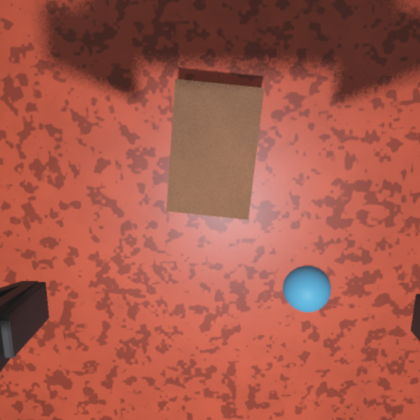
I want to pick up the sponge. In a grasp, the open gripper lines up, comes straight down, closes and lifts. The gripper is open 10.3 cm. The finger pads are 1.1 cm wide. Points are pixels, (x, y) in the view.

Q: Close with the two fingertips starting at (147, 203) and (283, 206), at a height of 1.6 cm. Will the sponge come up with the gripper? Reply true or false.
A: true
